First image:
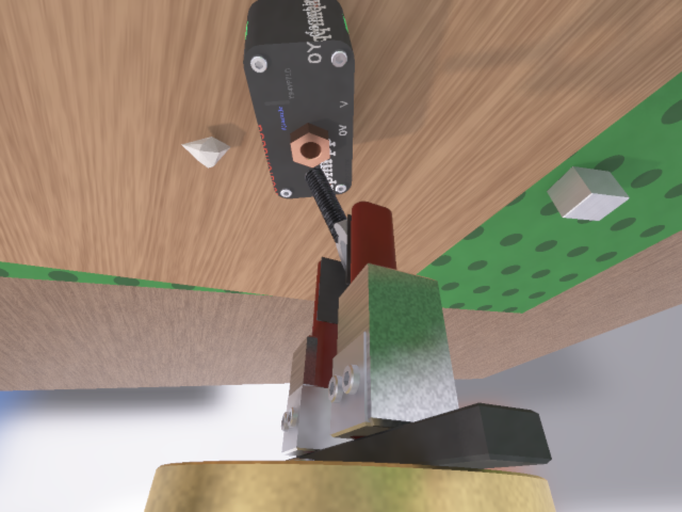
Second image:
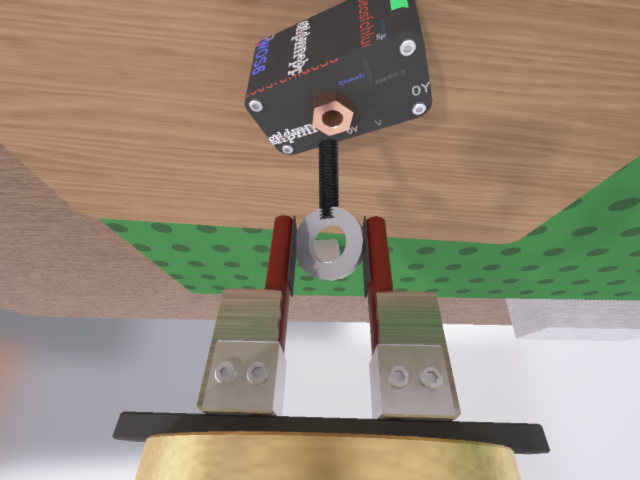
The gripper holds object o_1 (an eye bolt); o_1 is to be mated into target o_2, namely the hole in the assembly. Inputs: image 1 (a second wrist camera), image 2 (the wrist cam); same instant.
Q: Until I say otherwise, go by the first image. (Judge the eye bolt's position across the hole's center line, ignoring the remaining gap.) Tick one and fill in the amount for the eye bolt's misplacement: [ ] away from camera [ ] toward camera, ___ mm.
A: Away from camera, 1.7 mm
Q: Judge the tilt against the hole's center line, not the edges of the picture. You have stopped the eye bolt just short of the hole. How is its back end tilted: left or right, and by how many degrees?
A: Right, 17°
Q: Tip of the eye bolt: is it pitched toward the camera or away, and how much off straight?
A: Toward, 5°
